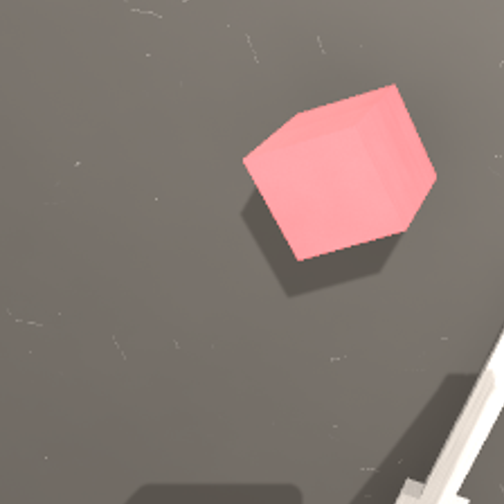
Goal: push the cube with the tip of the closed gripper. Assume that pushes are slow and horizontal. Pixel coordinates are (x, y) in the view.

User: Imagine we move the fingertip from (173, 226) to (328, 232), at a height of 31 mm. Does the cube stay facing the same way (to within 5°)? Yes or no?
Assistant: No
